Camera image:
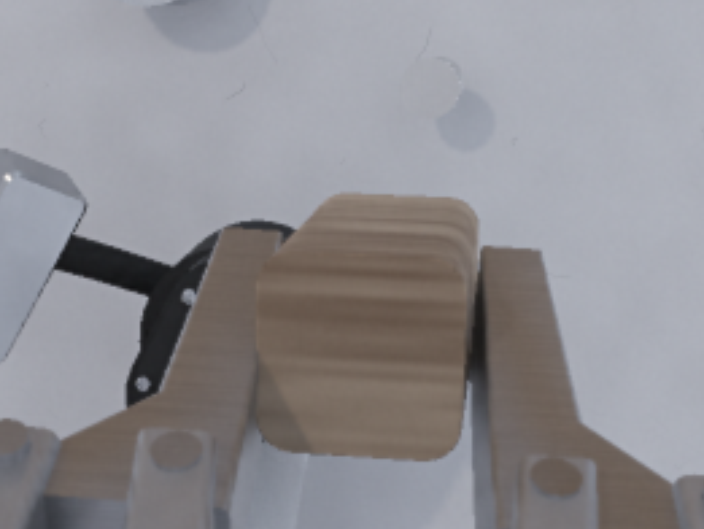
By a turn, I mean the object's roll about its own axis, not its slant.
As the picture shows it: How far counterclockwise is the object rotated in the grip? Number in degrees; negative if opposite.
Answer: 2.5
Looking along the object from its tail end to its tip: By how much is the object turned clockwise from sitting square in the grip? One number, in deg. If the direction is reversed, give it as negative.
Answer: -2.5
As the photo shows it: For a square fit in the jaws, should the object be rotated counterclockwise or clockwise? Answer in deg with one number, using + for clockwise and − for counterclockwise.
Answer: 2.5
